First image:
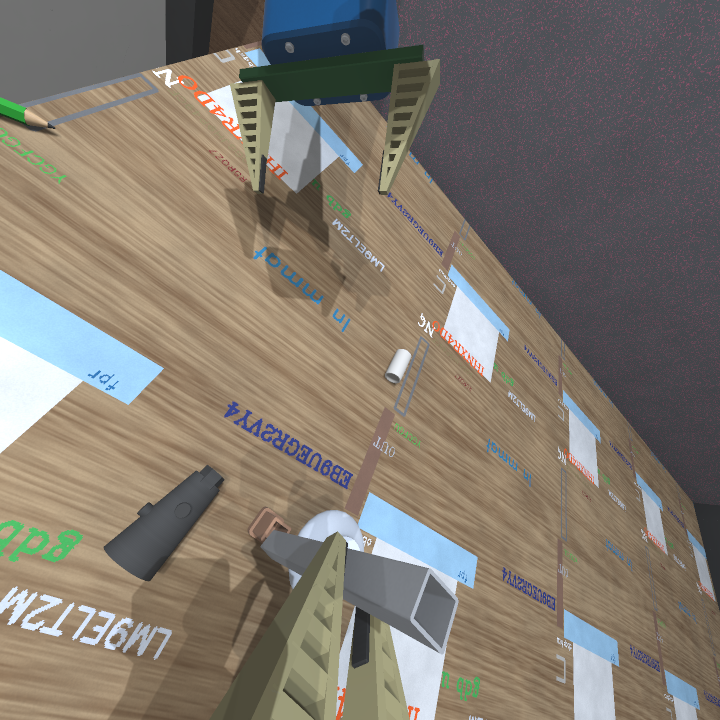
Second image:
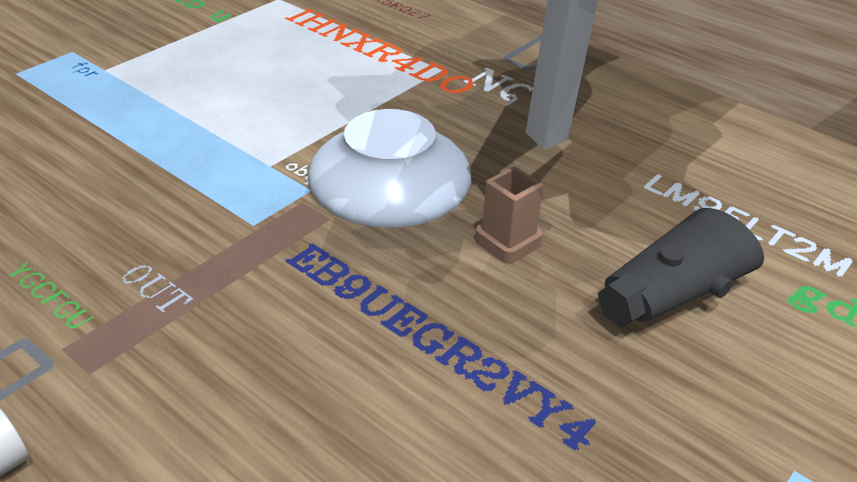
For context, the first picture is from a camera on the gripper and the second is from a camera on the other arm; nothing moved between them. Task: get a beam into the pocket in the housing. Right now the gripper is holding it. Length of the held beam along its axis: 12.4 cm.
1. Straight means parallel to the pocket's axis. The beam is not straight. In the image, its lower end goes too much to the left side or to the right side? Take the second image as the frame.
left

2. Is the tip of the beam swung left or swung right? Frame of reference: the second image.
It's swung left.

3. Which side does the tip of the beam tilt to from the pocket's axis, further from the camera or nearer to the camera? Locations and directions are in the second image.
further

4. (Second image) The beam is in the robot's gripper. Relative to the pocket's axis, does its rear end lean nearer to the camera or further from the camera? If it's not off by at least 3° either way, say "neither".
nearer

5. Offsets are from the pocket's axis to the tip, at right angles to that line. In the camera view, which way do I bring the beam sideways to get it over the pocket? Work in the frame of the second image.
To the left

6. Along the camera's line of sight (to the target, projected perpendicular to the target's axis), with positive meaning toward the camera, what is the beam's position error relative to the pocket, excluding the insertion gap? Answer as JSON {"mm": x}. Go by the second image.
{"mm": 1}

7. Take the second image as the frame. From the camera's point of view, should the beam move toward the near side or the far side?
Toward the far side.

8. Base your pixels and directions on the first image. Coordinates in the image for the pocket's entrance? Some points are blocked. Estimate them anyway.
(276, 534)

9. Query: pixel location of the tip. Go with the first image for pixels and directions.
(273, 544)

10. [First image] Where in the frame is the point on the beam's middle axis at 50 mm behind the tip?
(305, 557)

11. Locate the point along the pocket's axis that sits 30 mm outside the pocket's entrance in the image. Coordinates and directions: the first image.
(294, 547)

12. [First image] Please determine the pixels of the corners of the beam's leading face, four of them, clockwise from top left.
(274, 529), (286, 542), (272, 559), (260, 546)

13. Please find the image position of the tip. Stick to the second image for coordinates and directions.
(546, 135)

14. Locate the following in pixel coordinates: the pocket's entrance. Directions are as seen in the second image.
(514, 182)

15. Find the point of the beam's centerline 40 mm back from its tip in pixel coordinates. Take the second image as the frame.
(567, 29)

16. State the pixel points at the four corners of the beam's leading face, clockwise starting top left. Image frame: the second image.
(524, 131), (549, 121), (568, 139), (543, 150)

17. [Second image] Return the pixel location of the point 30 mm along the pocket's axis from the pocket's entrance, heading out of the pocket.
(523, 104)

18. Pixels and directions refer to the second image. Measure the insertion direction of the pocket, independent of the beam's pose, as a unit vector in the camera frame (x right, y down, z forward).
[-0.03, 0.77, 0.64]

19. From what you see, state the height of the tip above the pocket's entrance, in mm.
20 mm

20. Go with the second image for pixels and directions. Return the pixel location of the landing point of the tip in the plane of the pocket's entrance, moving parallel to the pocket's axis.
(539, 187)

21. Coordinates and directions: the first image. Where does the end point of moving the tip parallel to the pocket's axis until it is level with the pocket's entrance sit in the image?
(263, 535)

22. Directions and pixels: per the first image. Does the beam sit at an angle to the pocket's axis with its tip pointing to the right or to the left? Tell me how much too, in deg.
right, 3°

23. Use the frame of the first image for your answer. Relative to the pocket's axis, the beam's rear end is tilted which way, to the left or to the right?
left
